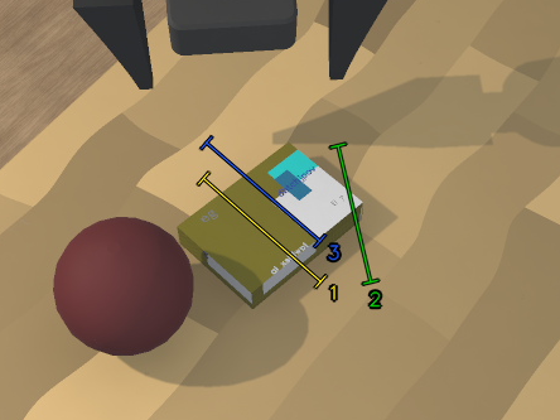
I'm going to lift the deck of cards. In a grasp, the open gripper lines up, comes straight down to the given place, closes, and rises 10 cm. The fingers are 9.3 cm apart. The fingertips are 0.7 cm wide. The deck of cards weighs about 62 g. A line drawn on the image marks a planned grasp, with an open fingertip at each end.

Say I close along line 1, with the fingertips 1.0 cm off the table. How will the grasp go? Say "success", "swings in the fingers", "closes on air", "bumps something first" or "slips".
success
